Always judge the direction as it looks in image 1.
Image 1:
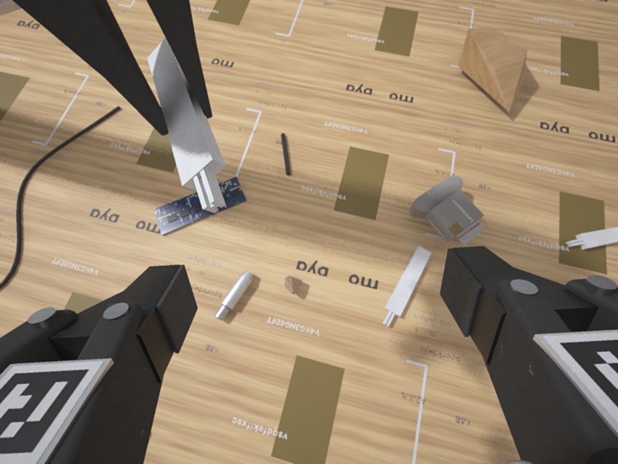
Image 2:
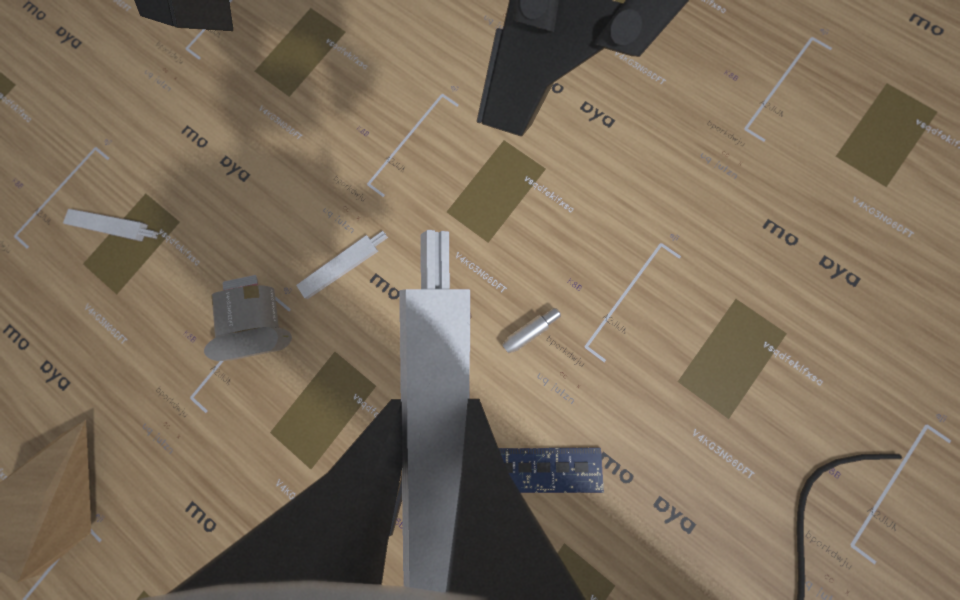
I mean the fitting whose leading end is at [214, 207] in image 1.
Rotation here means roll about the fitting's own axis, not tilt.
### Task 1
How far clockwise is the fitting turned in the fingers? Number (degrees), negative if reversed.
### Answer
-26
